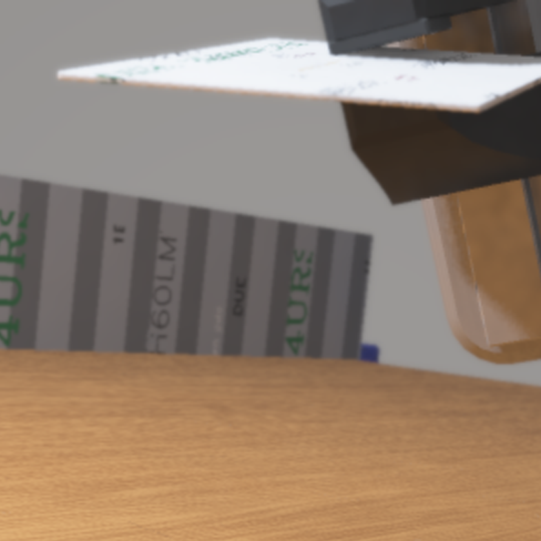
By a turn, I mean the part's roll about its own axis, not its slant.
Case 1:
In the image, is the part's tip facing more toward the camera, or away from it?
Toward

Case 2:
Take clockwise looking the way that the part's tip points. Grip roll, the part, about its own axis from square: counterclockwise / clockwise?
Counterclockwise
